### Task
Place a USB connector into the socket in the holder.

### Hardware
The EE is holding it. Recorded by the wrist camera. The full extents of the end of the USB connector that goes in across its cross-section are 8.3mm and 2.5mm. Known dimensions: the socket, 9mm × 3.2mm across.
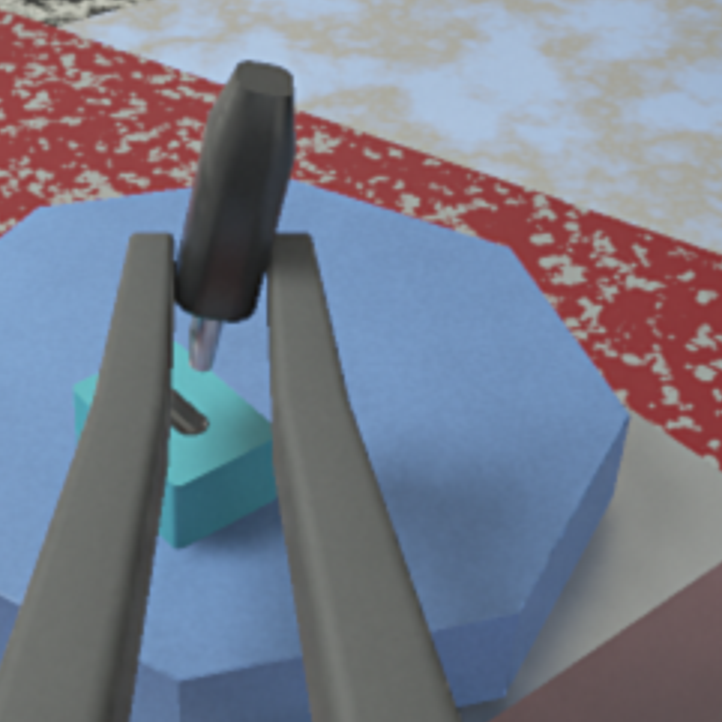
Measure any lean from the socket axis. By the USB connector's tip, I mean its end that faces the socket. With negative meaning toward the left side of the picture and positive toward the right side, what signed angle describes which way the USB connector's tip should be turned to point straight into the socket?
+11°
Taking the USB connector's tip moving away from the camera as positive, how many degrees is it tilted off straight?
-3°
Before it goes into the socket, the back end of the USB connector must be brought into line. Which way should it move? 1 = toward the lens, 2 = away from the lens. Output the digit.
1
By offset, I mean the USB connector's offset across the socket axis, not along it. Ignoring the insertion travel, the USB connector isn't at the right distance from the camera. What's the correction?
Move it farther from the camera.
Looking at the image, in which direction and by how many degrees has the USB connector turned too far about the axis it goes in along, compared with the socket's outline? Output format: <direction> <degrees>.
clockwise 37
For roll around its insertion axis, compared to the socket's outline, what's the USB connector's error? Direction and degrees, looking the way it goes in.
Clockwise 37°
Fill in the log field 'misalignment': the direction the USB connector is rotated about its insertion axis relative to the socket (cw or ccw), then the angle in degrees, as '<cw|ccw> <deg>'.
cw 37
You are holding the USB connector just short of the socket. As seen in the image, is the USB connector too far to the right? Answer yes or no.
Yes
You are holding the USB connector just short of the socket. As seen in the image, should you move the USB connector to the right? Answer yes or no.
No
